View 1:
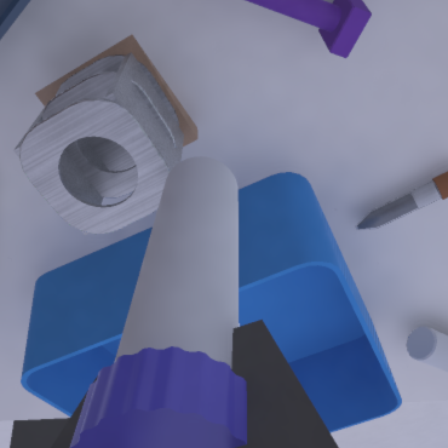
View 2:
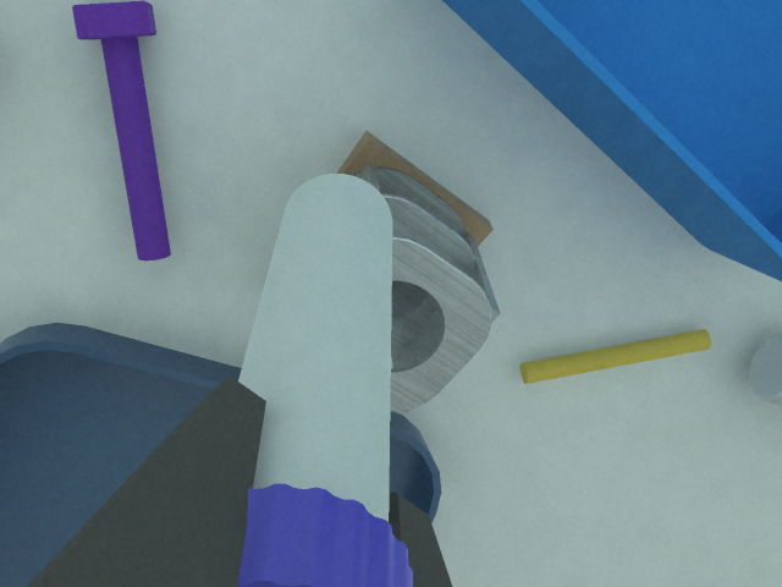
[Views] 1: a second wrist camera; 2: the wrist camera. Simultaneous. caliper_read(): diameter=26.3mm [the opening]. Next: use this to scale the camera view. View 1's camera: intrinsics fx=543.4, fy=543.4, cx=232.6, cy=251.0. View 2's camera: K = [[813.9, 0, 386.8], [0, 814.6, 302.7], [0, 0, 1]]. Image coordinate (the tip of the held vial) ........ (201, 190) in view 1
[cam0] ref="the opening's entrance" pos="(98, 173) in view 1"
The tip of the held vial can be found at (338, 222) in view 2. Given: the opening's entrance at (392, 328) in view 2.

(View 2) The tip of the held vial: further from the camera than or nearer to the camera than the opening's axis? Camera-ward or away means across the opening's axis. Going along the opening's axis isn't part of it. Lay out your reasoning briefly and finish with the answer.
View 2: leading end at (338, 222), opening at (392, 328)
View 1: leading end at (201, 190), opening at (98, 173)
Let g be the gap along the axis, d the offset away from view 2's camera, and s the offset to the right in view 2
s ≈ -11.0 mm
In view 2 it looks -24.1 mm out along the axis: 0.51 g + 0.86 d + 0.05 s = -24.1
In view 1 it looks 31.7 mm across the axis (right is positive): -1.0 d + 0.07 s = 31.7
Solving: g = 8.6 mm, d = -32.5 mm
=> nearer

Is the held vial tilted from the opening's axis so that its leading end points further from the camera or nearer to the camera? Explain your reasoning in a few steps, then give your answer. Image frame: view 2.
If it were straight, the held vial would be seen about 23° from end-on
It's seen about 27° from end-on
Its rear end leans 27 - 23 = 4° further from the camera, so its leading end points nearer to the camera
=> nearer
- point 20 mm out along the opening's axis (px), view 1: (86, 203)
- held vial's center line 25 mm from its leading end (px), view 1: (196, 226)
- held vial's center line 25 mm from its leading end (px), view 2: (330, 280)
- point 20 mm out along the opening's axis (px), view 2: (396, 373)
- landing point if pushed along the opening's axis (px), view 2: (338, 206)
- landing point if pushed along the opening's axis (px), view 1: (202, 177)

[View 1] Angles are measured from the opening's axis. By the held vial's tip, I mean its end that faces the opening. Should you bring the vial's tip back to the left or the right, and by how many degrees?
The left, 3°

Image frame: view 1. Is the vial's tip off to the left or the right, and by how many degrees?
The right, 3°
